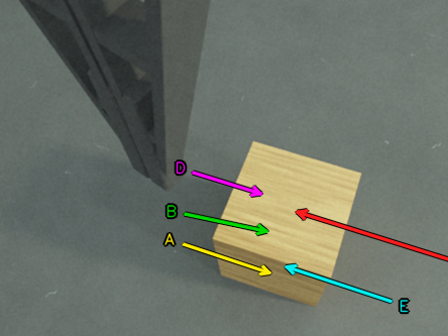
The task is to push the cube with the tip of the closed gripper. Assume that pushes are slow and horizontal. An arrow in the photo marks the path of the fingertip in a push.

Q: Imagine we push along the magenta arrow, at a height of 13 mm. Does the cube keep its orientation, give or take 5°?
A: No.
